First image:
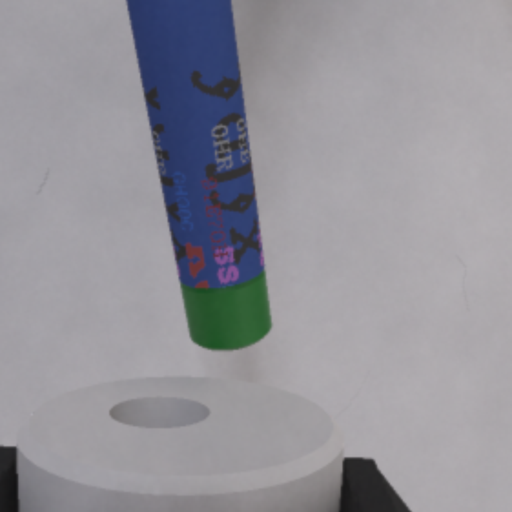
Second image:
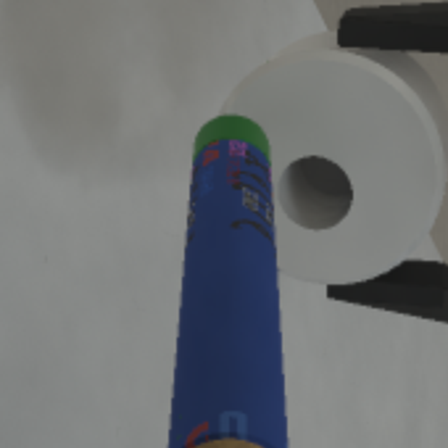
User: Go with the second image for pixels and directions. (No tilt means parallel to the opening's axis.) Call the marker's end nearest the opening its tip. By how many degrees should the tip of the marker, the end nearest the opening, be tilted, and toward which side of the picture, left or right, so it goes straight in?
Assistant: 14° to the right

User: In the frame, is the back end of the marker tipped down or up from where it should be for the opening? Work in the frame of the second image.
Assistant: down

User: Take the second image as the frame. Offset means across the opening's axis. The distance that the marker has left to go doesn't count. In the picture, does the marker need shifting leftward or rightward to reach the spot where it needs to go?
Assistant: It needs shifting rightward.

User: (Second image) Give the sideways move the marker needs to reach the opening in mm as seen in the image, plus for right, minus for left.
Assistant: +15 mm

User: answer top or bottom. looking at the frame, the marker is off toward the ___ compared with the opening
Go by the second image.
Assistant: top

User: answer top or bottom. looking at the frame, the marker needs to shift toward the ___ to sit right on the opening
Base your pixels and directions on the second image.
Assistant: bottom
